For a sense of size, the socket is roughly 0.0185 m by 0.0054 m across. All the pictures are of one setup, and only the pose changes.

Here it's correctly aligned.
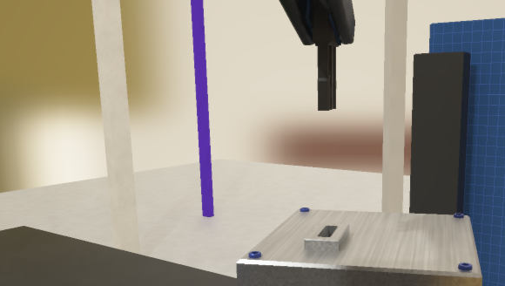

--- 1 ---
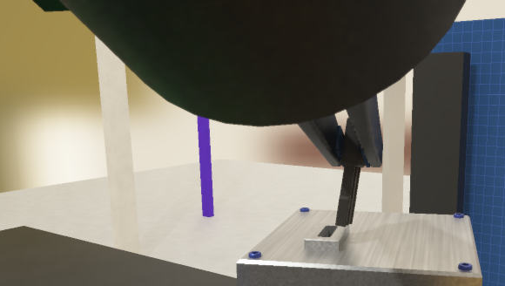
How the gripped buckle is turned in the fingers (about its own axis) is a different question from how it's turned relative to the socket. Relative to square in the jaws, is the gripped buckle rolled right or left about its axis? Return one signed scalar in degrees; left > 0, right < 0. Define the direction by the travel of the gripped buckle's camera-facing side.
+1.4
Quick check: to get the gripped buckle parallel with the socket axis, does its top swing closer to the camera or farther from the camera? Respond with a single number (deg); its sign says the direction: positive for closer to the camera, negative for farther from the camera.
+7.5
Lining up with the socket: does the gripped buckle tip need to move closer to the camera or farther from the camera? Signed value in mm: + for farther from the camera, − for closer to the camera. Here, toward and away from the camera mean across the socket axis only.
-1
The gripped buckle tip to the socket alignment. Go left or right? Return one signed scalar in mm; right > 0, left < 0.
-7
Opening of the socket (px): (328, 231)
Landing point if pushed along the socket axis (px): (343, 230)

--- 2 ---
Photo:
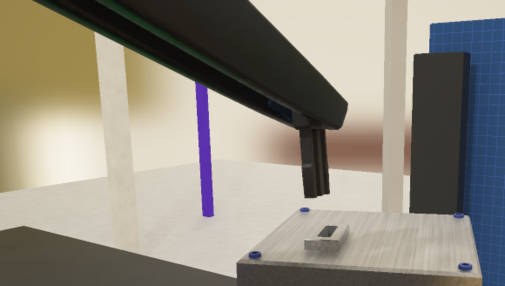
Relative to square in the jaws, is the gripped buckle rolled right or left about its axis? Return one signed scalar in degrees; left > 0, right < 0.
-21.7
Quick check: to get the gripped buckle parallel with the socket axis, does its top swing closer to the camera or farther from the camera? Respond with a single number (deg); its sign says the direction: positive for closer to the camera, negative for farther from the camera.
+6.5
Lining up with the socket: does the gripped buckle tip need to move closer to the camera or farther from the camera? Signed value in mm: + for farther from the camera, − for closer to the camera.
+22
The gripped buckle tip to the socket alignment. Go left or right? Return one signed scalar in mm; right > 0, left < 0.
+4
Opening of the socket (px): (328, 231)
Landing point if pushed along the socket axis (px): (318, 246)

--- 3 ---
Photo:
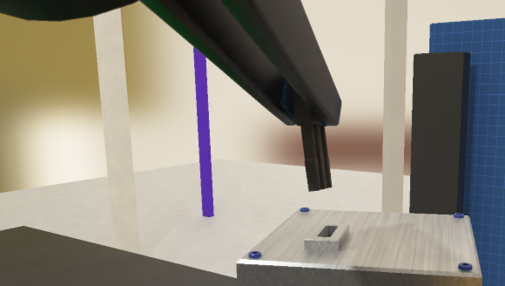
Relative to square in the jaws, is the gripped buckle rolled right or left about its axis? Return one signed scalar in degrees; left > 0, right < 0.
+0.4
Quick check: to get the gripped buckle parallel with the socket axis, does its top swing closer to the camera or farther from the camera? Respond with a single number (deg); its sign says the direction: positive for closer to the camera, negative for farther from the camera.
+8.1
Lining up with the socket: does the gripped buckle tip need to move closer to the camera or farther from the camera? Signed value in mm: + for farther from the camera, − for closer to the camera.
+14
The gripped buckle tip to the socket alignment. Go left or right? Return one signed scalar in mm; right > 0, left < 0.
+3
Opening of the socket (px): (328, 231)
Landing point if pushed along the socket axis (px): (321, 240)

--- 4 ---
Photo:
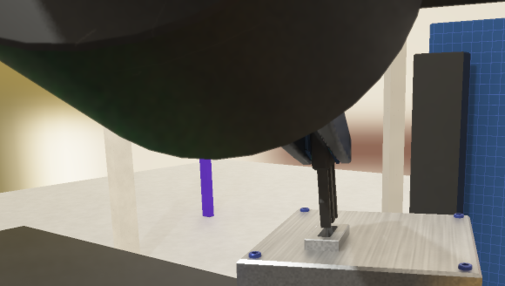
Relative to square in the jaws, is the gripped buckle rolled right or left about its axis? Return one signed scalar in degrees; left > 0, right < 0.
+2.8
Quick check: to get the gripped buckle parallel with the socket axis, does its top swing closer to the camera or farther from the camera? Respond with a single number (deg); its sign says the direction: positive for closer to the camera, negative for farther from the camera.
-2.9
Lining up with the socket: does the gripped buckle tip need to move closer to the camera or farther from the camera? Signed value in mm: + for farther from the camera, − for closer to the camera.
-5
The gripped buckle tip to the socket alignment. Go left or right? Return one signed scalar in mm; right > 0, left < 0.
-1
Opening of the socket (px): (328, 231)
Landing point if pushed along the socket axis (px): (329, 228)

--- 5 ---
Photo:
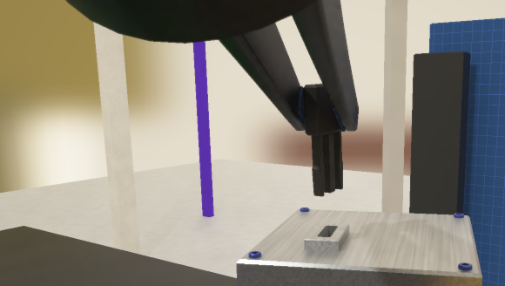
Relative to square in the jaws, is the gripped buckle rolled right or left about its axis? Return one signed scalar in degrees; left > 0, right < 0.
+22.2
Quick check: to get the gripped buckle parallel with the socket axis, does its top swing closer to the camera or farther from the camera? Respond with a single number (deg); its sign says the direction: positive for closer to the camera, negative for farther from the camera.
-2.2
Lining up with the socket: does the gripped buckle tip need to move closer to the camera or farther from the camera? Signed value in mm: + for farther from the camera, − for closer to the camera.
-2
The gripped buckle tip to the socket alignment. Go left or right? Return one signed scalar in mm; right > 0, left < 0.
0
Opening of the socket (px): (328, 231)
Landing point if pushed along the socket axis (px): (328, 230)

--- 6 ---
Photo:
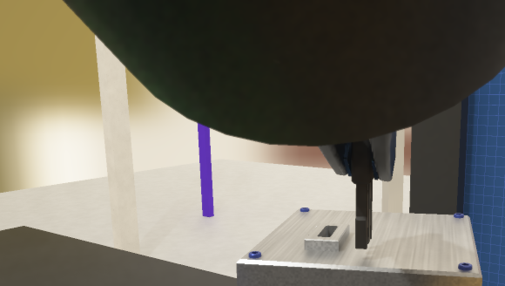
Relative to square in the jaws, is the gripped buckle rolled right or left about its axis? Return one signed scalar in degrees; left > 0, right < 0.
0.0
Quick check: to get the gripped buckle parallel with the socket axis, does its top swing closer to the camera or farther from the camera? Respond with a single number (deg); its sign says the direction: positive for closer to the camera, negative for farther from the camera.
0.0
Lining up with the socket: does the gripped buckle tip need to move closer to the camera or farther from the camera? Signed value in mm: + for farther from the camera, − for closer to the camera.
+18
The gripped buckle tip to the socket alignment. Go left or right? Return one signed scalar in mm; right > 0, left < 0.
-14
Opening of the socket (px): (328, 231)
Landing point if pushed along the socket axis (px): (363, 243)

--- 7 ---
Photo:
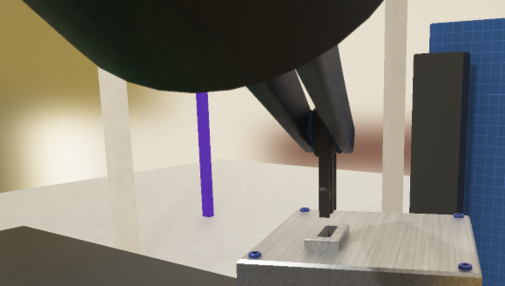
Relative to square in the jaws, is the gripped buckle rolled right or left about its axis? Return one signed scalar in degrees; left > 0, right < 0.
0.0
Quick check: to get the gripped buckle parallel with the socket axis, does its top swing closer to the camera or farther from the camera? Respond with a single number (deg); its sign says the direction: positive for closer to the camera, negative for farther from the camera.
0.0
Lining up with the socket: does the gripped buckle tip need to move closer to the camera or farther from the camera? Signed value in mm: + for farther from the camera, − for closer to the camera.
0
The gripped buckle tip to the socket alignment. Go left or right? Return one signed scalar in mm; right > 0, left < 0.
0
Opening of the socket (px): (328, 231)
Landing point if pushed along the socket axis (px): (328, 231)
